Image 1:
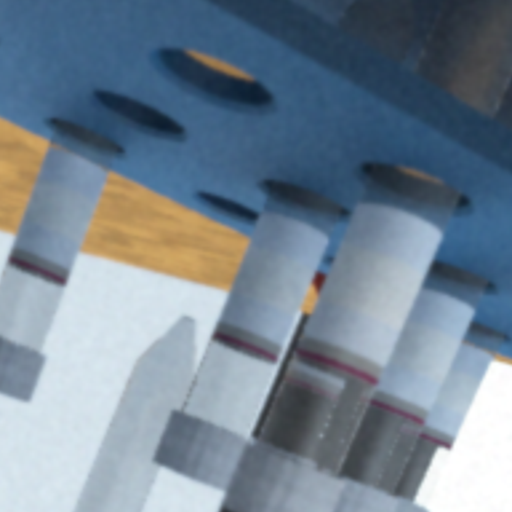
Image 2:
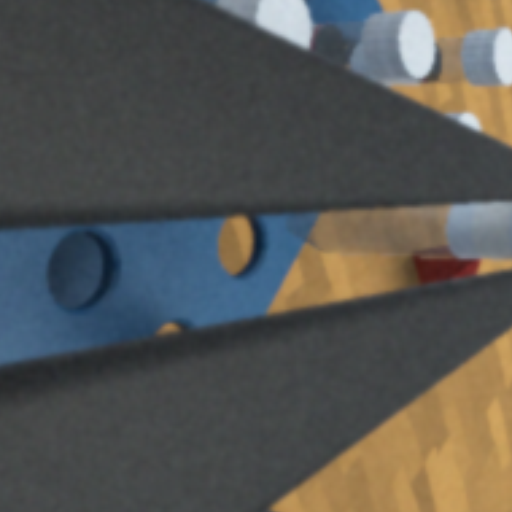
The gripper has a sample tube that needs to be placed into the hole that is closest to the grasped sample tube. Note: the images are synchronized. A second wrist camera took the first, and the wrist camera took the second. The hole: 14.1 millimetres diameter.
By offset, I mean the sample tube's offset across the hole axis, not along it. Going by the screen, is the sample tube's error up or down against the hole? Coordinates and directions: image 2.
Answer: The error is up on the screen.
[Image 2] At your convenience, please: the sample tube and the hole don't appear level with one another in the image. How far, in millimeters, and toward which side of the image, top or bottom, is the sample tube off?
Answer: Toward the top, 4.1 mm
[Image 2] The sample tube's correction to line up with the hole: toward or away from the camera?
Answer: Away
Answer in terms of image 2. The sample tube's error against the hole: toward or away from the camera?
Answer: Toward
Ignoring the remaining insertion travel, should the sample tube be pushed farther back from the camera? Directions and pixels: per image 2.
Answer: Yes.
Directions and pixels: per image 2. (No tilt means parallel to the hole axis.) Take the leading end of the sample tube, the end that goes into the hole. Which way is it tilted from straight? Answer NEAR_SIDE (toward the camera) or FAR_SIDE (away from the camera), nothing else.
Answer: FAR_SIDE
